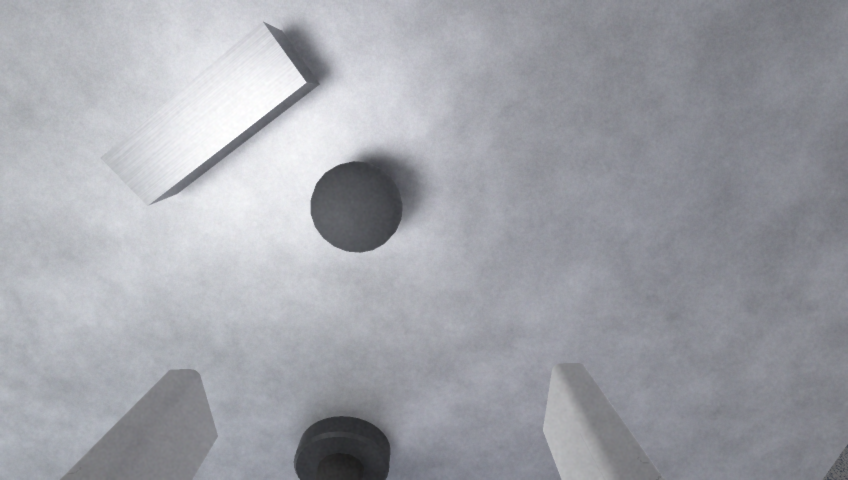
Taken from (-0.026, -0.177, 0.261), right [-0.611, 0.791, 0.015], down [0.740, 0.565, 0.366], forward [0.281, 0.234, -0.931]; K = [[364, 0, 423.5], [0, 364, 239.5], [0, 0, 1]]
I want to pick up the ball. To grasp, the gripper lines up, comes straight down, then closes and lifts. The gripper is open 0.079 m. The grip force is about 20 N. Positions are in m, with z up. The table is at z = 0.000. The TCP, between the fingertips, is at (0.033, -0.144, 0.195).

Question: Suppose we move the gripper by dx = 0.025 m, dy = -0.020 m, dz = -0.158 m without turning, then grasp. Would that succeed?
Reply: Yes

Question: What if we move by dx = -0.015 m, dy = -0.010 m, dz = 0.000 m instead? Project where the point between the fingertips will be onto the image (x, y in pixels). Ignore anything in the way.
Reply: (380, 339)

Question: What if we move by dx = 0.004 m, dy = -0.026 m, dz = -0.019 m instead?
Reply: (297, 312)
